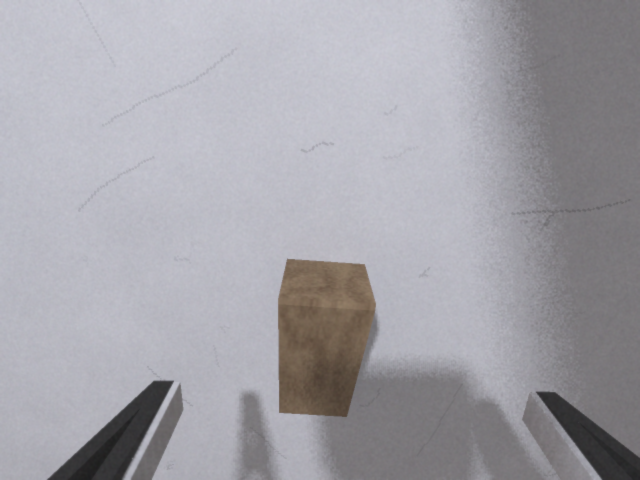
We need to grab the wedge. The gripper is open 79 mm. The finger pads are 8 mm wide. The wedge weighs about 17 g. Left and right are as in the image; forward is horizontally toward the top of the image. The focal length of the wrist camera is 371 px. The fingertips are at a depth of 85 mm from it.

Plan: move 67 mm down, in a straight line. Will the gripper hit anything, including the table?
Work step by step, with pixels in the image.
Path of the gripper's tip: (354, 400) to (340, 276)
Height above the table: 50 mm to -17 mm
After 50 mm, a finger hits the table at (451, 308).
Answer: Yes.

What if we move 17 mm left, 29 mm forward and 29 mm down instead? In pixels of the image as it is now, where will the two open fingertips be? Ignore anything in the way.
(146, 233) and (430, 243)

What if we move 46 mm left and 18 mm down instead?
(35, 348) and (323, 356)

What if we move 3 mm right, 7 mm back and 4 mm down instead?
(201, 408) and (522, 417)

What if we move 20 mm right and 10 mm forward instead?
(267, 358) and (623, 368)
